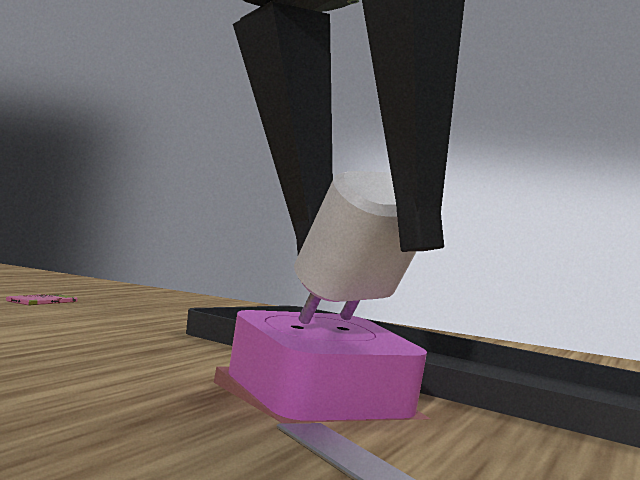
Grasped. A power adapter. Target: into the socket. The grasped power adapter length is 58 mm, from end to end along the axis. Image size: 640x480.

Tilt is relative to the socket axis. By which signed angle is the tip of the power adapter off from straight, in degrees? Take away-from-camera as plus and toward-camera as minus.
+23°
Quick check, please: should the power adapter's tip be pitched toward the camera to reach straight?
Yes
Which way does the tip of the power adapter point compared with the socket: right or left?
Left
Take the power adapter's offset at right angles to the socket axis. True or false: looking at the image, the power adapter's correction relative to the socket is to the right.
False
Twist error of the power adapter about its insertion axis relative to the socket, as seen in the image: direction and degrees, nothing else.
counterclockwise 11°
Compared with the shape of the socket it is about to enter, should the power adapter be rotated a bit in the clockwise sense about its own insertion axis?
Yes
